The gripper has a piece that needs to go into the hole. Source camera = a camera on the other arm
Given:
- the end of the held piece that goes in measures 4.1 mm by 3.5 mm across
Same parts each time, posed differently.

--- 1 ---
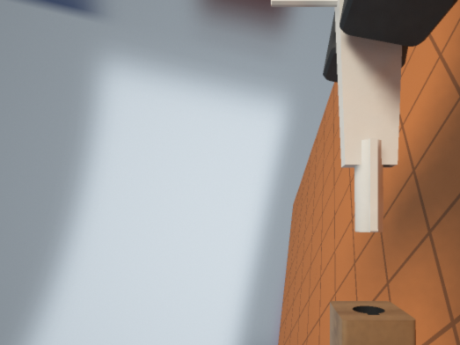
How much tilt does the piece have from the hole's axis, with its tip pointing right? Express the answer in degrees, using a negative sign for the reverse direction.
0
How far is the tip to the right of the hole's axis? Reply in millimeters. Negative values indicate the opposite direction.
0.1
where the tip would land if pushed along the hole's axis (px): (369, 309)

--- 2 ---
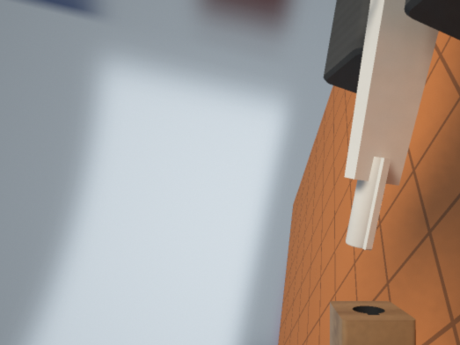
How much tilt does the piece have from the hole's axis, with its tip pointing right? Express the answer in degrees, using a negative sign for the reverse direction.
-11
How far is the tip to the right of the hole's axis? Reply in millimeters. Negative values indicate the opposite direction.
-1.2
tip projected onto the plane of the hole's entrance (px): (358, 307)

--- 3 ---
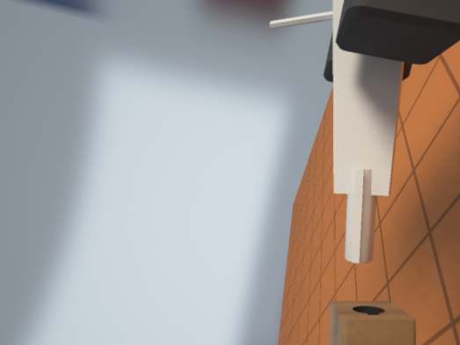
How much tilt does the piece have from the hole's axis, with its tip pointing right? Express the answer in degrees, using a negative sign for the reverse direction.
-3
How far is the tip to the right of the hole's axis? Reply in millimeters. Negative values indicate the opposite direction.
-1.2
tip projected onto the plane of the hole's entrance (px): (358, 309)
